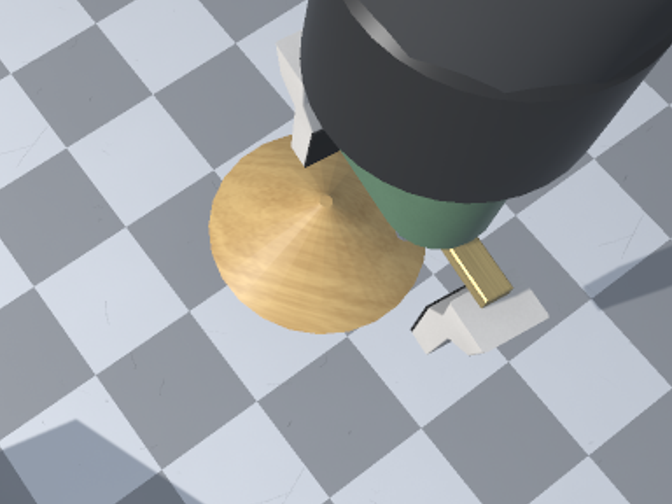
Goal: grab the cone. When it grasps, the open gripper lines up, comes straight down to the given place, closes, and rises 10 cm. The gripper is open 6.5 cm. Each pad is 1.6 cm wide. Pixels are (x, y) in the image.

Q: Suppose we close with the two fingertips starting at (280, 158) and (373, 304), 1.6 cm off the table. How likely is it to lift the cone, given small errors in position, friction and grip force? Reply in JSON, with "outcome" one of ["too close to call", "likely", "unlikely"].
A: {"outcome": "unlikely"}
